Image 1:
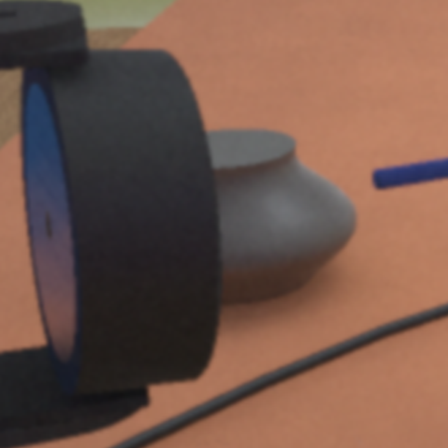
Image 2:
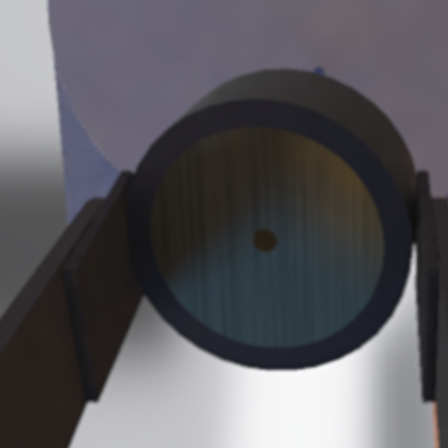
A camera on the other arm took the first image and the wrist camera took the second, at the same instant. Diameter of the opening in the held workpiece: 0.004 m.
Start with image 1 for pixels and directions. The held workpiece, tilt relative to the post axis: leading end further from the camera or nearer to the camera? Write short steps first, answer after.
If it were straight, the held workpiece would be seen about 80° from end-on
It's seen about 78° from end-on
Its rear end leans 80 - 78 = 2° nearer to the camera, so its leading end points further from the camera
=> Further
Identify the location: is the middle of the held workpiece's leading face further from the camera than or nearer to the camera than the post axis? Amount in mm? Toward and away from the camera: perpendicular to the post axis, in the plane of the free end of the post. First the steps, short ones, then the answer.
Image 1: leading end at (179, 217), post at (374, 180)
Image 2: leading end at (291, 192), post at (302, 129)
Let g be the gap along the axis, d the offset away from image 1's camera, and s the offset downward in image 1
s ≈ 0.7 mm
In image 1 it looks 27.5 mm out along the axis: 0.95 g + 0.31 d = 27.5
In image 2 it looks 11.0 mm out along the axis: 0.37 g + 0.76 d - 0.53 s = 11.0
Solving: g = 28.6 mm, d = 1.0 mm
=> Further, 1.0 mm
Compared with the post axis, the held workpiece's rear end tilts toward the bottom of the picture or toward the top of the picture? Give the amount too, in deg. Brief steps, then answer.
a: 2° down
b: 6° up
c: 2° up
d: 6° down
Leading end at (179, 217)
10 mm back along its center line: (104, 222)
If it were straight, that would be at (105, 230)
The difference has a component of 8.3 px toward the top of the picture
At about 7.44 px/mm, that's 8.3 / 7.44 = 1.1 mm
Its rear end leans asin(1.1 / 10) = 6° that way, so its leading end points toward the bottom of the picture
=> b
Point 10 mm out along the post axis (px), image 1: (309, 191)
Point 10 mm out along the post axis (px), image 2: (297, 147)
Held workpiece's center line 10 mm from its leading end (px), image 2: (276, 218)
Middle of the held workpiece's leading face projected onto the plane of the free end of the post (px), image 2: (307, 133)
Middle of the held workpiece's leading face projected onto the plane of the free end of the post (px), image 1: (373, 185)
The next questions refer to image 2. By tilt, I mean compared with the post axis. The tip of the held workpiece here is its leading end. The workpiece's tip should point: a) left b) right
a
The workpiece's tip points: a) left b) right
b
